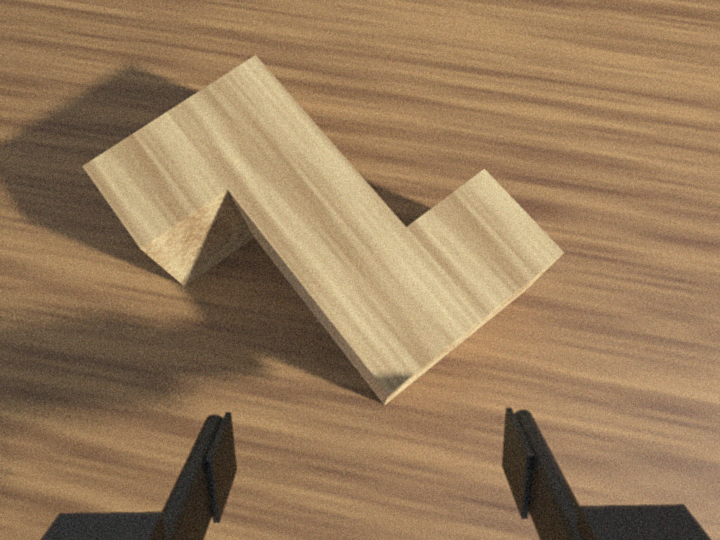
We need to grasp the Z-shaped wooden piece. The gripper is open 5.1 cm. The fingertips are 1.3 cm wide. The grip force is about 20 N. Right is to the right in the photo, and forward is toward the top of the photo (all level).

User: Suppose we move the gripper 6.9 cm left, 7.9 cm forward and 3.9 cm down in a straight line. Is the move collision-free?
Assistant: No.
